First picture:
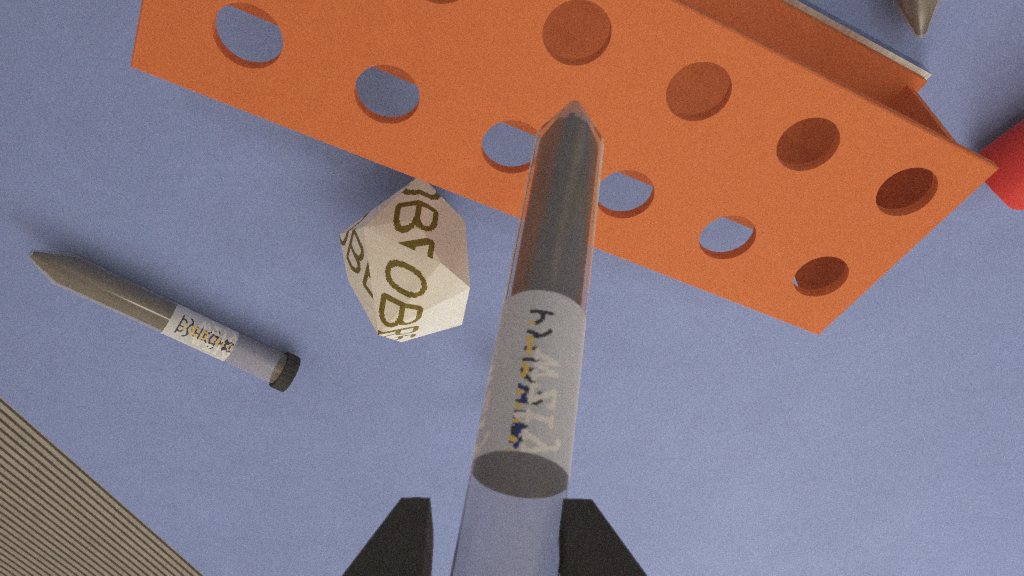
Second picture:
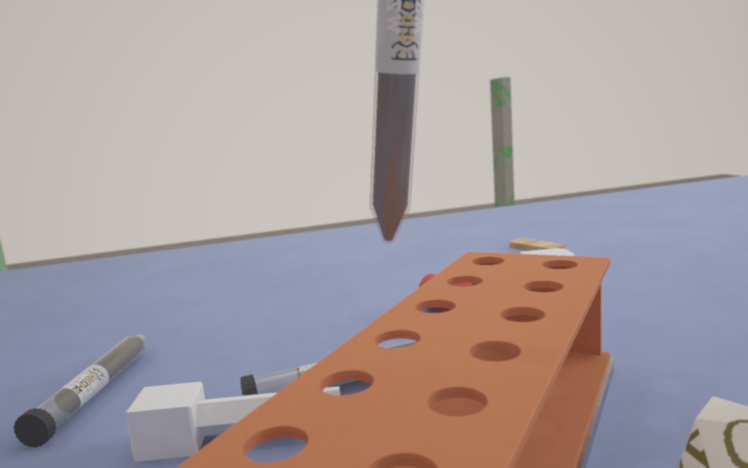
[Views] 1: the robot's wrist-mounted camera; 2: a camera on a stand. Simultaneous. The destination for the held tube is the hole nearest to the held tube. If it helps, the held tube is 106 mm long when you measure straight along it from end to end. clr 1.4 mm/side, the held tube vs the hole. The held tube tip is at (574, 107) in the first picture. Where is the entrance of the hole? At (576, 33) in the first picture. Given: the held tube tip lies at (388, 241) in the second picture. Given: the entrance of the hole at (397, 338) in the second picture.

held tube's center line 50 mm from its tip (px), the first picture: (545, 305)
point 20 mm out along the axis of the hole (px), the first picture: (583, 75)
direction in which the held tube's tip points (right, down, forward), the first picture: [0.14, -0.76, 0.64]
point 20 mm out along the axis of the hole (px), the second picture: (392, 281)
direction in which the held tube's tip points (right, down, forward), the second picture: [-0.04, 0.93, 0.36]
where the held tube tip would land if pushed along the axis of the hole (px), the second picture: (396, 341)
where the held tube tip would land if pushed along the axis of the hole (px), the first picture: (565, 31)

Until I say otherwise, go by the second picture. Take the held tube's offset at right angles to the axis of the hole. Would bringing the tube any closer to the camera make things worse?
Yes

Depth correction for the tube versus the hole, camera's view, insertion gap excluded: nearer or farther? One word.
farther

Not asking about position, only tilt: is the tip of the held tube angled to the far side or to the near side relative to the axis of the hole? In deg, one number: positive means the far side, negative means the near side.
9

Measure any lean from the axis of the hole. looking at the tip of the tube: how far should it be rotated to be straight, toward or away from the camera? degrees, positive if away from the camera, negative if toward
-9°

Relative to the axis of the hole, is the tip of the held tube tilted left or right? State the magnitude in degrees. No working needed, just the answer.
left, 7 degrees

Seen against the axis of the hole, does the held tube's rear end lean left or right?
right
